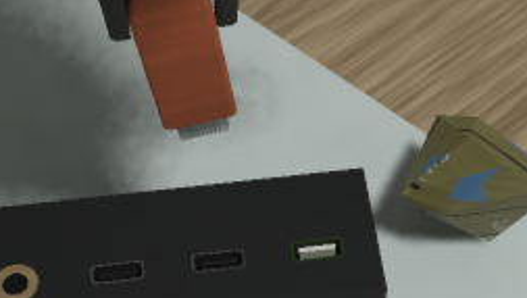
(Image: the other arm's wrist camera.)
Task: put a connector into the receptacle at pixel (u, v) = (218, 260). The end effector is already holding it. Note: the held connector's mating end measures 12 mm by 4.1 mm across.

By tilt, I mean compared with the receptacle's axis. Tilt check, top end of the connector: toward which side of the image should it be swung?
Right
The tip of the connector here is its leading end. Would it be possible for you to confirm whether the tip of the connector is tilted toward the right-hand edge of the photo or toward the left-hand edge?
It is tilted toward the right-hand edge.
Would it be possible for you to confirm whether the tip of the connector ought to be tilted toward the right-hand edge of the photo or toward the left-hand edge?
It ought to be tilted toward the left-hand edge.
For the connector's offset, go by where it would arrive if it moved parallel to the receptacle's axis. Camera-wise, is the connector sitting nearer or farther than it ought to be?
farther
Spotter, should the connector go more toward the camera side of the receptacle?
Yes
